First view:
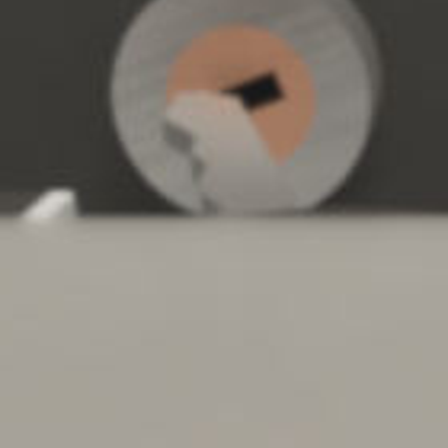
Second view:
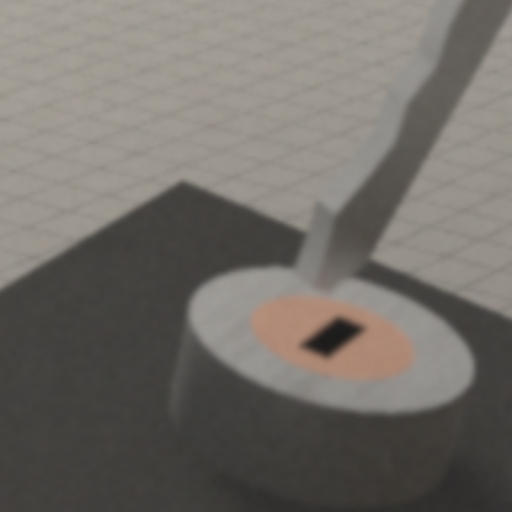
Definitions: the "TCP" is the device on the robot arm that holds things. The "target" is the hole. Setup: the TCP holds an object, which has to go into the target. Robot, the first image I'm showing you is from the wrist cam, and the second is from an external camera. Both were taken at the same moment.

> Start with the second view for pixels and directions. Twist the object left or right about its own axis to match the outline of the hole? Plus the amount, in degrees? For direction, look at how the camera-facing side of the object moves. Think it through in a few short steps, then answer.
Across its leading end, its midline runs from x=301, y=275 to x=320, y=290
Matched to the hole, that would run from x=298, y=274 to x=322, y=290
So it's rolled about 21° left
So: right, 21°

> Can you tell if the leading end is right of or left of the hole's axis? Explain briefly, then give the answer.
Leading end at x=310, y=282, hole at x=333, y=337
Gap along the axis ≈ 5.1 mm
Pushed straight in, it lands at x=297, y=340
Its miss has a component of 34.2 px left
Scale that way ≈ 12.89 px/mm
Offset = 34.2 / 12.89 = 2.7 mm
So: left

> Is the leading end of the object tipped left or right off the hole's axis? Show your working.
Leading end at x=310, y=282
20 mm back along its center line: x=437, y=58
If it were straight, that would be at x=365, y=44
The difference has a component of 73.5 px right
At about 13.53 px/mm, that's 73.5 / 13.53 = 5.4 mm
Its rear end leans asin(5.4 / 20) = 16° that way, so its leading end points left
So: left

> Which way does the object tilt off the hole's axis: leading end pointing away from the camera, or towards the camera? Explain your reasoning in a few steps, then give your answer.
If it were straight, the object would be seen about 64° from end-on
It's seen about 77° from end-on
Its rear end leans 77 - 64 = 13° away from the camera, so its leading end points towards the camera
So: towards
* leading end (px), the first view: x=191, y=105
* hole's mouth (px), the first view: x=241, y=99
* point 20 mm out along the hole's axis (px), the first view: x=192, y=155
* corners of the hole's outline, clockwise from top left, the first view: x=195, y=100, x=274, y=69, x=286, y=98, x=208, y=129
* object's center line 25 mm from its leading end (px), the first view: x=236, y=199
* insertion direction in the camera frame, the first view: [0.02, -0.24, 0.97]
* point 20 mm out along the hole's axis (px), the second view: x=388, y=107
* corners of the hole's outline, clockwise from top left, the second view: x=296, y=346, x=338, y=315, x=368, y=328, x=327, y=360
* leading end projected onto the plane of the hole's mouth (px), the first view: x=203, y=92
